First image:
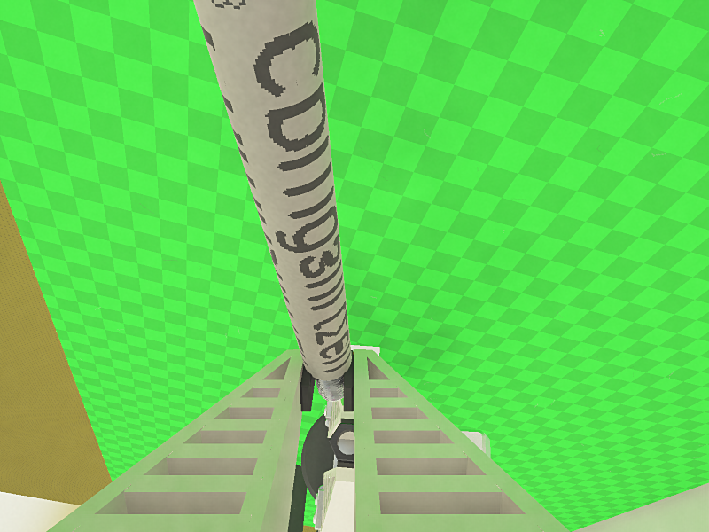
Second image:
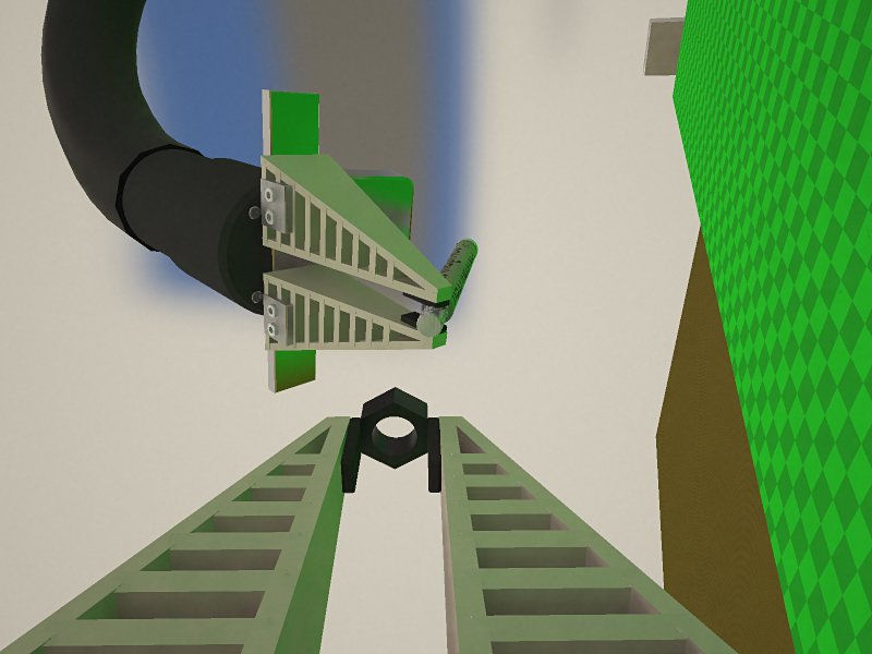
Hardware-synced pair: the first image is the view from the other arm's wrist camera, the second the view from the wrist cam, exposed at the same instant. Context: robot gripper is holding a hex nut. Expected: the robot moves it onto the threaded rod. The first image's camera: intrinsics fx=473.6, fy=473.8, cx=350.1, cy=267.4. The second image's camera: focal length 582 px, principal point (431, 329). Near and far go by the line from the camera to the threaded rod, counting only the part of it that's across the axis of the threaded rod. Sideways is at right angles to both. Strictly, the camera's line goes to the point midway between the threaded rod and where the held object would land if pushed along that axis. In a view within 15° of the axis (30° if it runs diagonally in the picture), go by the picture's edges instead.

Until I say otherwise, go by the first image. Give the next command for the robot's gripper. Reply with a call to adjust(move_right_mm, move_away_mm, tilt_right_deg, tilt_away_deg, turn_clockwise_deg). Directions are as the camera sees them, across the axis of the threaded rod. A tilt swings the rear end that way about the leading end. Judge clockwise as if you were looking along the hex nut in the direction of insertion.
adjust(-1.5, -2.5, -1, -10, 0)
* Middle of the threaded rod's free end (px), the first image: (333, 387)
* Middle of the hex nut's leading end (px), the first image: (348, 441)
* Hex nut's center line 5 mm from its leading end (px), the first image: (349, 443)
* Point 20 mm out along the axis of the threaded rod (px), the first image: (338, 412)
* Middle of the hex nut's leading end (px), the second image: (395, 418)
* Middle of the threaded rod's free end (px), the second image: (429, 325)
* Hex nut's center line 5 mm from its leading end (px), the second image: (394, 431)
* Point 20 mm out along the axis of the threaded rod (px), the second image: (417, 349)
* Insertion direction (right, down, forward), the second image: [0.15, -0.32, 0.93]
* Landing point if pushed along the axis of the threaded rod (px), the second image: (438, 324)
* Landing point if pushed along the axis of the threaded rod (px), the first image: (337, 376)

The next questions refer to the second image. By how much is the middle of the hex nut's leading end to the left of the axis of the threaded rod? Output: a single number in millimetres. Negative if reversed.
-2

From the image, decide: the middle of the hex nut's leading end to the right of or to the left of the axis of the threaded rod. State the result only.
Right
